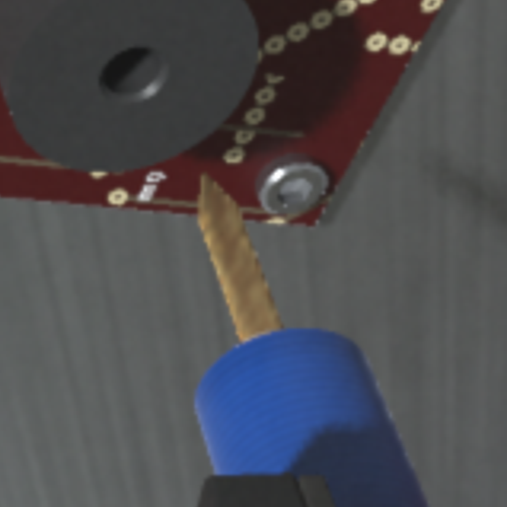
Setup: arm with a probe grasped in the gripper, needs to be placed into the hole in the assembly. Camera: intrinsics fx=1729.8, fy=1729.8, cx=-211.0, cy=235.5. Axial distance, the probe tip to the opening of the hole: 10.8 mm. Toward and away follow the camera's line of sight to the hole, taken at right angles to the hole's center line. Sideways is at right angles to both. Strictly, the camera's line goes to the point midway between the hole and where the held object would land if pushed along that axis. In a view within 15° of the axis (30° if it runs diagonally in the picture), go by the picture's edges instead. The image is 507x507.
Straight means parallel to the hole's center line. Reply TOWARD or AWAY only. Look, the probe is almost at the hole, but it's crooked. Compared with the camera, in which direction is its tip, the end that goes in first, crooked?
AWAY
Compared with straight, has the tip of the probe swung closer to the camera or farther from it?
farther
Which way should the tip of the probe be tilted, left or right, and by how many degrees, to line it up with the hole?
Left, 4 degrees
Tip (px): x=204, y=175
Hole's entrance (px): x=133, y=75
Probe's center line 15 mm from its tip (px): x=266, y=345
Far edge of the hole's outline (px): x=143, y=94
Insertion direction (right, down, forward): [-0.14, -0.67, 0.73]
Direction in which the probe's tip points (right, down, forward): [-0.06, -0.67, 0.74]
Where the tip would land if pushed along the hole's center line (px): x=154, y=72
